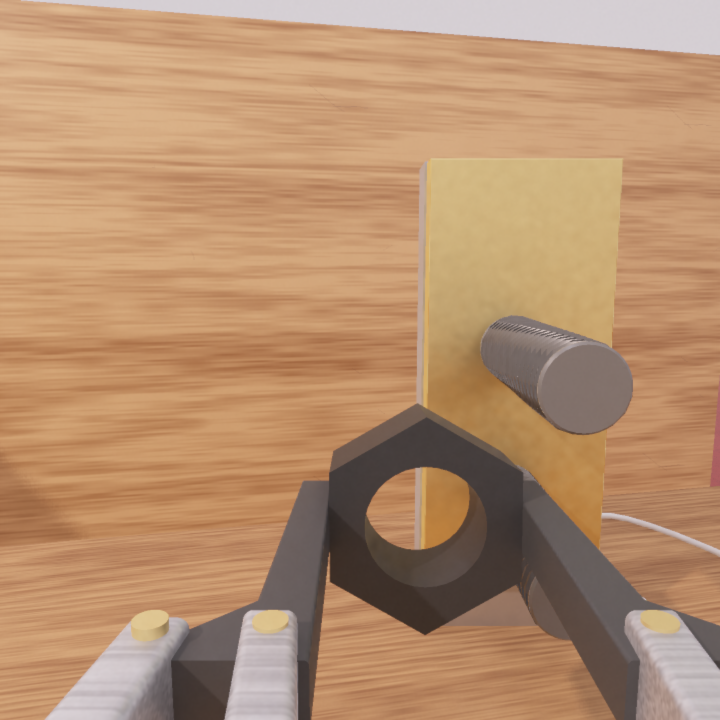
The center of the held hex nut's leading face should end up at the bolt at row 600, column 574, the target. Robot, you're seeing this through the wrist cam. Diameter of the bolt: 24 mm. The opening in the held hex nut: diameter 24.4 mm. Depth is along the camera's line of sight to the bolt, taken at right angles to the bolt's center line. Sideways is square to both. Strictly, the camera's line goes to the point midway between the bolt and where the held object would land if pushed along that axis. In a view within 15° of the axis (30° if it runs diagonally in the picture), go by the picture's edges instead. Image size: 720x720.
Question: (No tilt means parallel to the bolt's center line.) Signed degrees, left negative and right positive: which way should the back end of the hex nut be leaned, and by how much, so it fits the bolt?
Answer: -2°

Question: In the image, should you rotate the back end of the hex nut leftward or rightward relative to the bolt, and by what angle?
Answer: Leftward, 2°

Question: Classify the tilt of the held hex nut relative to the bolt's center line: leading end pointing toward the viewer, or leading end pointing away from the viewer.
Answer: away

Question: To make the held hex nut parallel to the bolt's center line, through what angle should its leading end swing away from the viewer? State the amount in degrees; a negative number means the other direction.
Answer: -4

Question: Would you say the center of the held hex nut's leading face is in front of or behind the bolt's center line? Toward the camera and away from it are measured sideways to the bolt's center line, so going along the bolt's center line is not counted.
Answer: in front

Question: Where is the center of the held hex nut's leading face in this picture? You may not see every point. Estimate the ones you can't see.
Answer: (416, 498)

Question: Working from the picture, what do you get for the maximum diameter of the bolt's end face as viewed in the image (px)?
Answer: 86

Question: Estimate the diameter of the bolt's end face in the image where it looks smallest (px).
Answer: 79

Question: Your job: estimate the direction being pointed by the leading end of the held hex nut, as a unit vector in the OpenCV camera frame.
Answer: [0.00, -0.07, 1.00]

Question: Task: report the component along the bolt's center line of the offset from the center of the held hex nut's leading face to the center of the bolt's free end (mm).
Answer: 10

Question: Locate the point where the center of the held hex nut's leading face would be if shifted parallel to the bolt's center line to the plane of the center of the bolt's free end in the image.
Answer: (413, 483)
